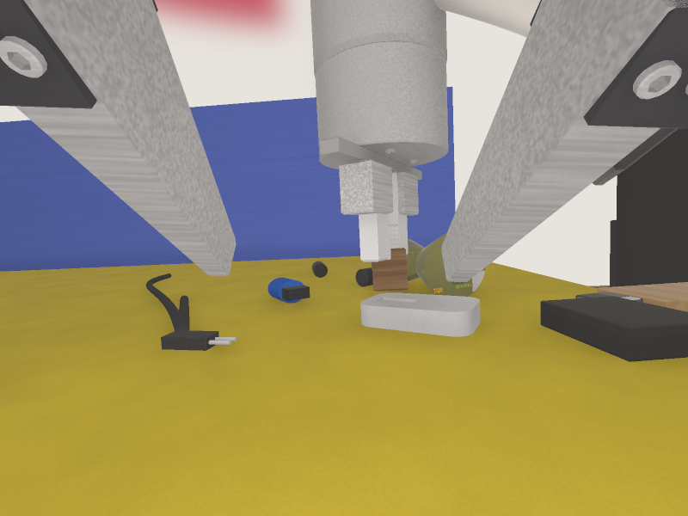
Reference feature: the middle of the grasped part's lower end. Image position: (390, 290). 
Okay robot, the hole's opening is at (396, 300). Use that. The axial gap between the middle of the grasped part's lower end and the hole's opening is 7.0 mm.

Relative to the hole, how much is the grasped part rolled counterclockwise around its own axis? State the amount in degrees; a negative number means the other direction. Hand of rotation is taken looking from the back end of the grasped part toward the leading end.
23

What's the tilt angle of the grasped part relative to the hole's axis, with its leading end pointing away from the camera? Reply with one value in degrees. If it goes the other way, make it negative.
-3

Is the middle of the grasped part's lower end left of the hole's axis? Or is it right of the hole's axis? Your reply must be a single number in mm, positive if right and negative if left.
-3.2

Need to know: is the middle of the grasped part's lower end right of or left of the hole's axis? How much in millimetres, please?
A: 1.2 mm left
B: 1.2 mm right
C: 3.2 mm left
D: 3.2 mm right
C

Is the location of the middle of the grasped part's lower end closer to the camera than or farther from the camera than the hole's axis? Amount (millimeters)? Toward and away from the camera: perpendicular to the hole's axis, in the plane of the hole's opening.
Can't tell exactly from this view: probably between 16.0 mm closer and 4.0 mm closer. A closer look or another angle would help.

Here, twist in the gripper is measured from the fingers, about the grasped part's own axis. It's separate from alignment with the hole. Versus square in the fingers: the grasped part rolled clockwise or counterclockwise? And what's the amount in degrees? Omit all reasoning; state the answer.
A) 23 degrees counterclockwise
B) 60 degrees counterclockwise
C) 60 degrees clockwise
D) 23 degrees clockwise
A

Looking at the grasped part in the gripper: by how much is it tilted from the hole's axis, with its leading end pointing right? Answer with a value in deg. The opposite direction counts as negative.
2

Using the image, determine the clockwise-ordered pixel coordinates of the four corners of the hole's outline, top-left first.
(379, 300), (383, 297), (415, 300), (411, 302)

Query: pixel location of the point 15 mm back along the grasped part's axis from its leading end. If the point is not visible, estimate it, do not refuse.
(389, 263)

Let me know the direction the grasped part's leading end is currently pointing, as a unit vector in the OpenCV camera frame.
[0.07, 1.00, 0.03]

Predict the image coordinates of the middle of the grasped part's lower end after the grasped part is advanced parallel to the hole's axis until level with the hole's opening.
(391, 302)

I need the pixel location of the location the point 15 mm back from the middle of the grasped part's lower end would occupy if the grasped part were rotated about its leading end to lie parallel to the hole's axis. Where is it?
(389, 263)
